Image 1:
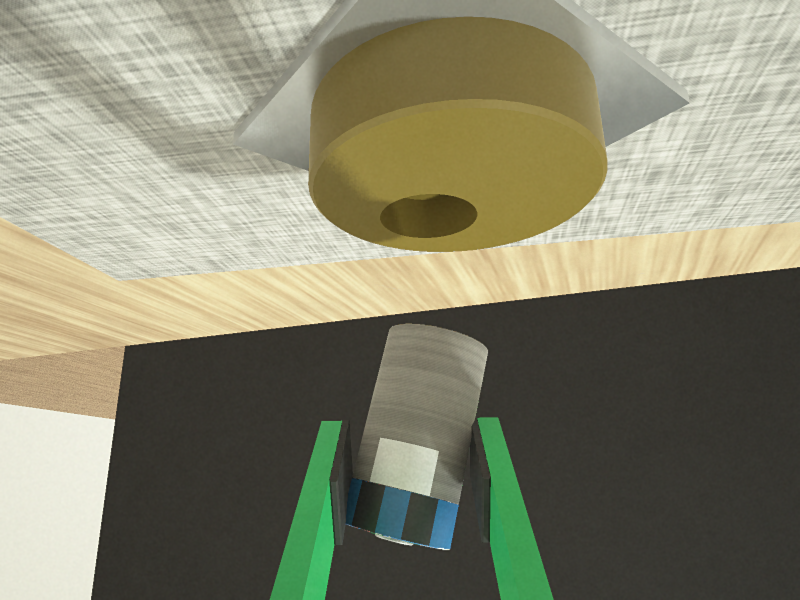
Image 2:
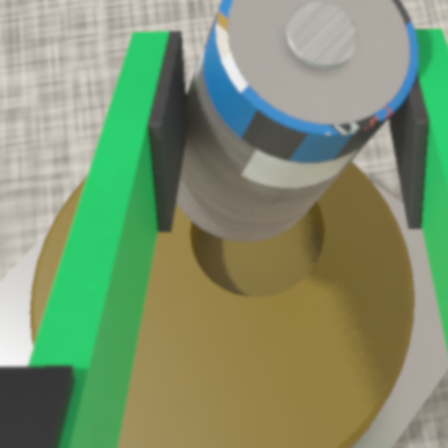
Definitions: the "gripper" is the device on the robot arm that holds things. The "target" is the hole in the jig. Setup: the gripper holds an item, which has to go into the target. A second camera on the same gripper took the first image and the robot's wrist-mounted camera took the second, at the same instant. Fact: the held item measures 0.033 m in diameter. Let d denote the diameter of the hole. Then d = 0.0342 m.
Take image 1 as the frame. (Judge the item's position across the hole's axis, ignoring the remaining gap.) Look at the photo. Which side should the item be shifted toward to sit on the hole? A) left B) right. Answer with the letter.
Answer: A

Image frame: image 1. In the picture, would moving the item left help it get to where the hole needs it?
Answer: Yes

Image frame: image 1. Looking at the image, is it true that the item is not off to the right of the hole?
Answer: No

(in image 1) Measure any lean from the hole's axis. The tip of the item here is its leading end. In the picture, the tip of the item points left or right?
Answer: right
